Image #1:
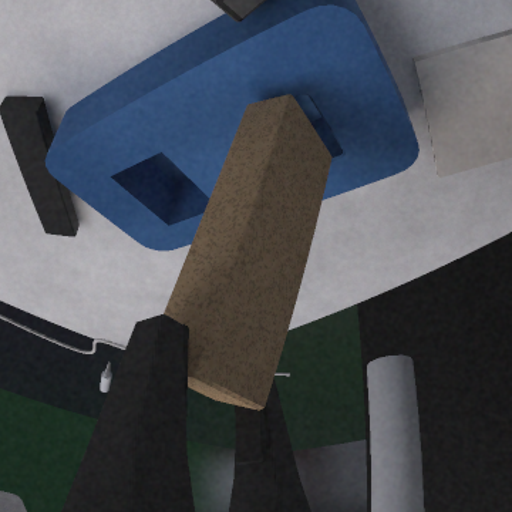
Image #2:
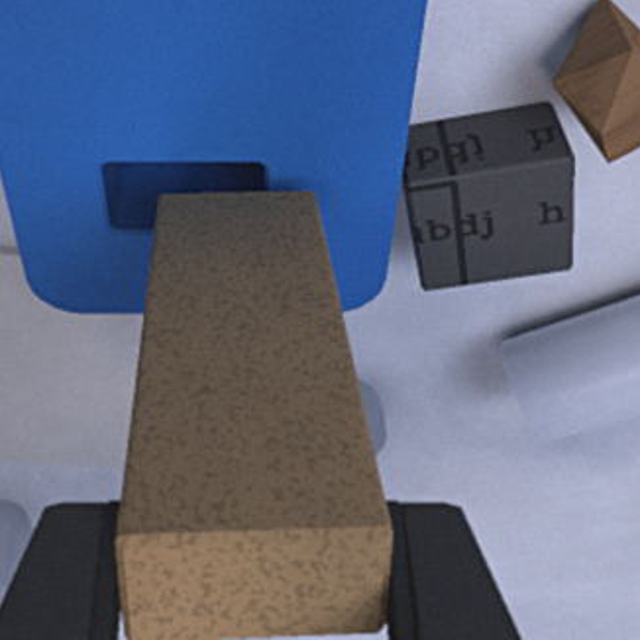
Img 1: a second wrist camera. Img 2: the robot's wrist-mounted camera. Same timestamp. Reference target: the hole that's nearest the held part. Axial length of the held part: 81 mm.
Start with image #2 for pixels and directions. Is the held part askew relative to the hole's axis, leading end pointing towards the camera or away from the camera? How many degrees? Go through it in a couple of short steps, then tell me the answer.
Leading end at (237, 228)
50 mm back along its center line: (245, 401)
If it were straight, that would be at (234, 468)
The difference has a component of 54.6 px towards the camera
At about 3.88 px/mm, that's 54.6 / 3.88 = 14.1 mm
Its back end leans asin(14.1 / 50) = 16° that way, so its leading end points away from the camera
Final answer: 16° away
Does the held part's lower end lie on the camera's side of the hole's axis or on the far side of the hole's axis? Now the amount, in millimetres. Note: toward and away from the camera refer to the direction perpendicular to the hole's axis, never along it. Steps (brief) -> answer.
Image #2: leading end at (237, 228), hole at (184, 199)
Image #1: leading end at (291, 130), hole at (302, 136)
Let g be the gap along the axis, d the offset away from image #2's camera, and s the offset to the right in image #2
s ≈ 10.4 mm
In image #2 it looks 4.7 mm out along the axis: 0.69 g + 0.73 d - 0.03 s = 4.7
In image #1 it looks -2.2 mm out along the axis: 0.69 g - 0.24 d - 0.69 s = -2.2
Solving: g = 7.2 mm, d = 0.0 mm
Final answer: 0.0 mm
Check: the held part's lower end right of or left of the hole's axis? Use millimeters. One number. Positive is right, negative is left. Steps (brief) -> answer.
Leading end at (237, 228), hole at (184, 199)
Gap along the axis ≈ 7.3 mm
Pushed straight in, it lands at (237, 202)
Its miss has a component of 53.2 px right
Scale that way ≈ 5.13 px/mm
Offset = 53.2 / 5.13 = 10.4 mm
Final answer: 10.4
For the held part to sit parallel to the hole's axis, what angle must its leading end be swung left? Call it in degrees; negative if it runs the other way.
-1
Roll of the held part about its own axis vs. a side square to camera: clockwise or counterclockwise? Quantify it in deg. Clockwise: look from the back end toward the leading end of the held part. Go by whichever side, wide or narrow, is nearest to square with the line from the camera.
2° clockwise
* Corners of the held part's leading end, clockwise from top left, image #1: (250, 104), (290, 94), (329, 155), (292, 160)
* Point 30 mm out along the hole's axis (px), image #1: (308, 206)
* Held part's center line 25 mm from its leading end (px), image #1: (271, 195)
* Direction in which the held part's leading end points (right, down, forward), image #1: [0.32, -0.80, 0.51]
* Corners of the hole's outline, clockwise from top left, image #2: (99, 164), (265, 164), (264, 232), (109, 232)
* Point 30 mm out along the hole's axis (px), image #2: (175, 320)
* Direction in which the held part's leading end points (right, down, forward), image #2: [-0.04, -0.42, 0.91]
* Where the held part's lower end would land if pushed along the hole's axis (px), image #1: (290, 115)
